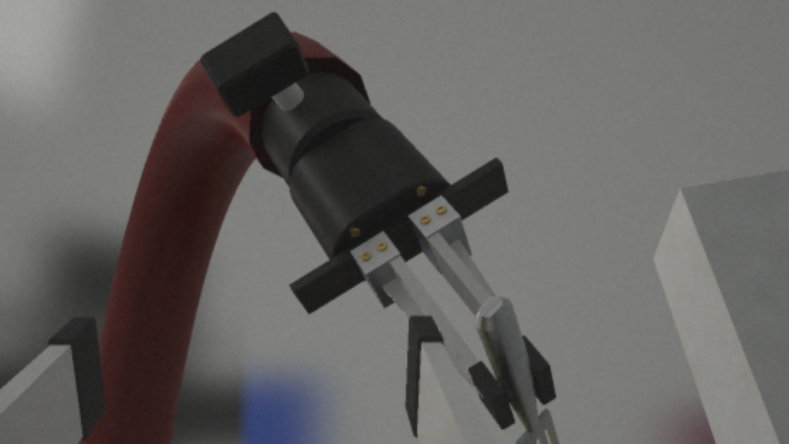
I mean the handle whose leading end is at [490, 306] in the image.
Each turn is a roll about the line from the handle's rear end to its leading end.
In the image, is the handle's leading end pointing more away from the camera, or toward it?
Toward
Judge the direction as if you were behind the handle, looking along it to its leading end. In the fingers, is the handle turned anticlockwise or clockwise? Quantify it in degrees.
Clockwise, 17.9°
